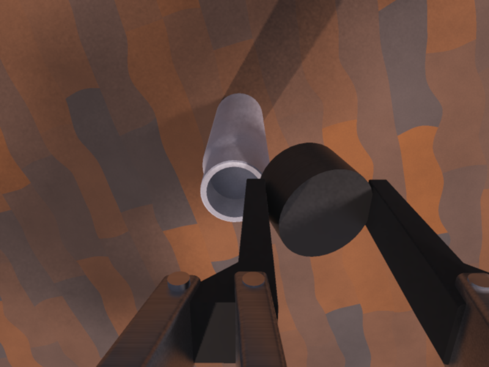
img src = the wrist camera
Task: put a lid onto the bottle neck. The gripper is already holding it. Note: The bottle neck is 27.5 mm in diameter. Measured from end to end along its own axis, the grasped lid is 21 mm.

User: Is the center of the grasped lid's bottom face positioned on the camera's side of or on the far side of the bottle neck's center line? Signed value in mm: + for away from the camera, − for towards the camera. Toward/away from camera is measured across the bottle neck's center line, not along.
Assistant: -4.6
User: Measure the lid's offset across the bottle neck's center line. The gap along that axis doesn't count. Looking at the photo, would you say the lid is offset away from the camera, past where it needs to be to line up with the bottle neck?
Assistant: No
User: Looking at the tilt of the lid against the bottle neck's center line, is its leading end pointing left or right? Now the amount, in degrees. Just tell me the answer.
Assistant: 16° left
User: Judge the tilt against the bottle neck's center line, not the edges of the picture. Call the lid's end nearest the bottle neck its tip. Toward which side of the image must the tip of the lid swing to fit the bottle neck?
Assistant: Right
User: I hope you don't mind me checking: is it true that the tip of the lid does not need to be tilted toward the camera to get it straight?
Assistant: Yes
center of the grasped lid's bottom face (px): [300, 184]
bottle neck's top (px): [234, 192]
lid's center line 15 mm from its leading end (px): [318, 205]
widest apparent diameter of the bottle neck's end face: 66 px
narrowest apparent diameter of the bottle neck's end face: 59 px
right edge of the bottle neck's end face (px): [267, 189]
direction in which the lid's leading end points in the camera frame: [-0.29, -0.48, 0.83]
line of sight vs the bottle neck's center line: 26°
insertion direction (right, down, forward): [0.00, -0.41, 0.91]
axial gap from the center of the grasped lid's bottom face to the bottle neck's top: 8.8 mm
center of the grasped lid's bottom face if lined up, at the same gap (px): [233, 202]
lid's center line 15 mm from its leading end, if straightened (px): [306, 202]
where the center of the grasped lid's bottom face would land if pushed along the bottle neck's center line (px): [297, 175]
